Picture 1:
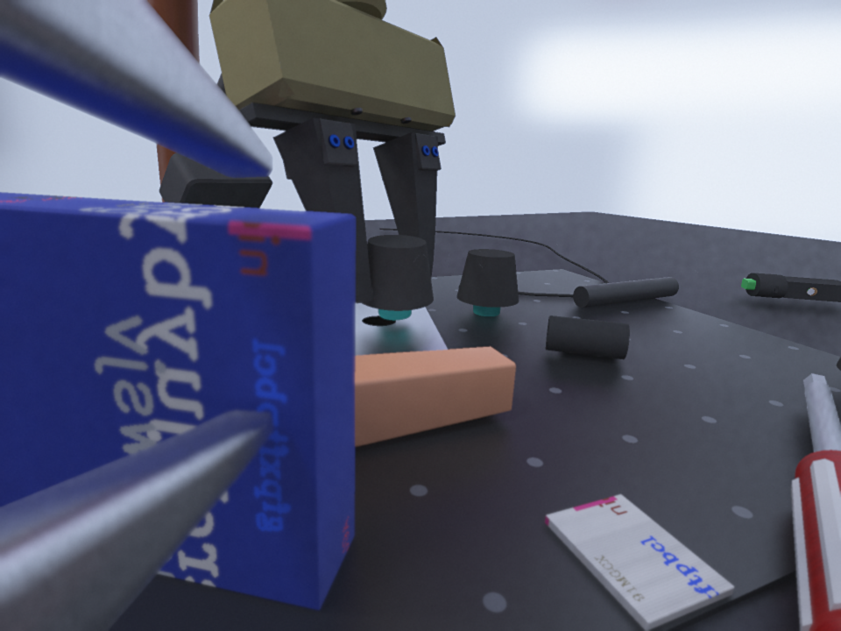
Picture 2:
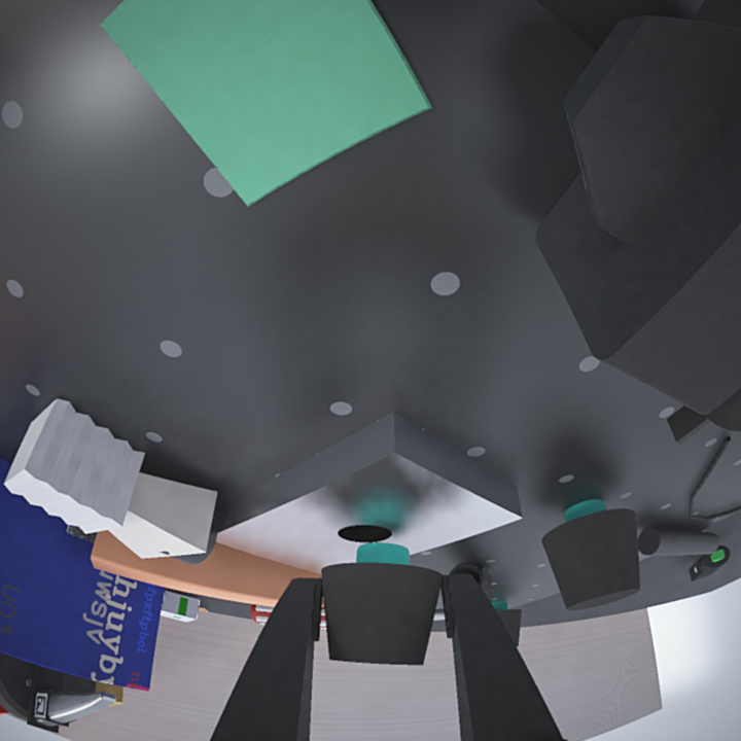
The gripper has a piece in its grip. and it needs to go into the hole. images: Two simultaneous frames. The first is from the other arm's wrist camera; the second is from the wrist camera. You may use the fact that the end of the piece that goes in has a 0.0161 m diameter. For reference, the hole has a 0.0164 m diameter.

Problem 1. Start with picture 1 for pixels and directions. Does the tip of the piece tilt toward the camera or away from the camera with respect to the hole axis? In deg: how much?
4 degrees away
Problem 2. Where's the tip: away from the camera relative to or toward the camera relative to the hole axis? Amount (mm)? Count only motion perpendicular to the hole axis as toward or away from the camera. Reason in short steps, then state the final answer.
Picture 1: tip at [394, 314], hole at [379, 320]
Picture 2: tip at [383, 549], hole at [364, 534]
Let g be the gap along the axis, d the offset away from picture 1's camera, and s the offset to the right in picture 1
s ≈ 7.5 mm
In picture 1 it looks 3.3 mm out along the axis: 0.95 g + 0.31 d - 0.01 s = 3.3
In picture 2 it looks 5.7 mm across the axis (right is positive): 0.75 d + 0.66 s = 5.7
Solving: g = 3.2 mm, d = 1.0 mm
Answer: 1.0 mm away
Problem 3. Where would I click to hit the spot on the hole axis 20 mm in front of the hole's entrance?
[379, 279]
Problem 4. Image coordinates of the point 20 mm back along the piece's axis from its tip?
[396, 274]
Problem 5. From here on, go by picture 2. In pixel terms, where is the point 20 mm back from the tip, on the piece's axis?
[379, 612]
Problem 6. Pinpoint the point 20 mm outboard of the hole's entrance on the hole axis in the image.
[363, 598]
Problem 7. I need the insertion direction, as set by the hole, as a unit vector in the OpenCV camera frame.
[0.01, -0.74, 0.67]
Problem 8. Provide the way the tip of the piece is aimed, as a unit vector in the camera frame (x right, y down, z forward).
[0.07, -0.77, 0.63]
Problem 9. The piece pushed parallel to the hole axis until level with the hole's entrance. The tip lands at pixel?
[383, 539]
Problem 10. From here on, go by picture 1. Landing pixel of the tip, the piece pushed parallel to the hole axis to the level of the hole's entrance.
[394, 320]
